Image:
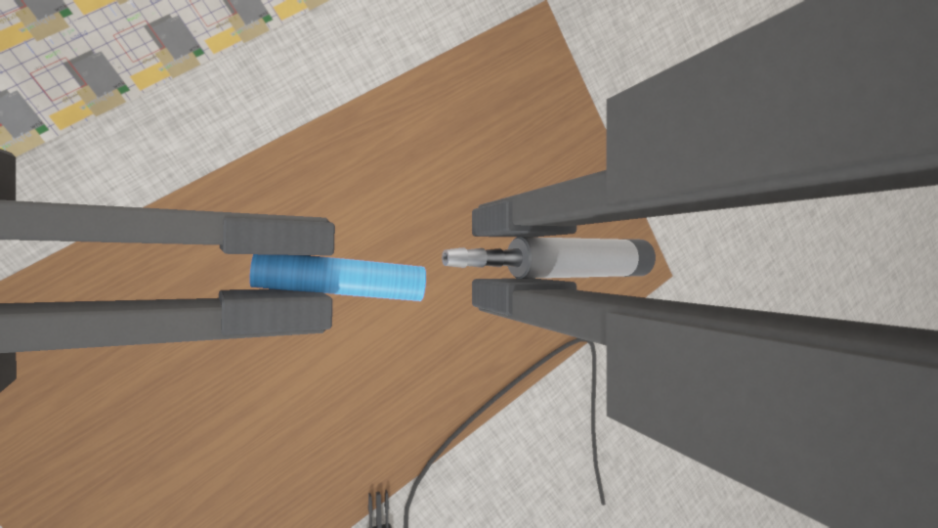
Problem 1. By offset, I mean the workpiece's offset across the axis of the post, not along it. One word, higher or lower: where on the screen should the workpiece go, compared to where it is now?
higher
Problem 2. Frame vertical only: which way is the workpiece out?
Toward the bottom
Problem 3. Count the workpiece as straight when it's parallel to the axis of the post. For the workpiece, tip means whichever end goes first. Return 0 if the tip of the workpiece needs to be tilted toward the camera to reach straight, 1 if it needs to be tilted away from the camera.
1
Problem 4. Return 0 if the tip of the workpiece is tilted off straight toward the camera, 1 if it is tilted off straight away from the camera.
0
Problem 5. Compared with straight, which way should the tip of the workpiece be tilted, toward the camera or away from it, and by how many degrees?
Away from the camera, 14°
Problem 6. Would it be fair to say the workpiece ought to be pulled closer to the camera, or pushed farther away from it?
pulled
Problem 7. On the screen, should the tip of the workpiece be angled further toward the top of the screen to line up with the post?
Yes
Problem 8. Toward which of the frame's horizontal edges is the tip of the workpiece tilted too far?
Toward the bottom edge
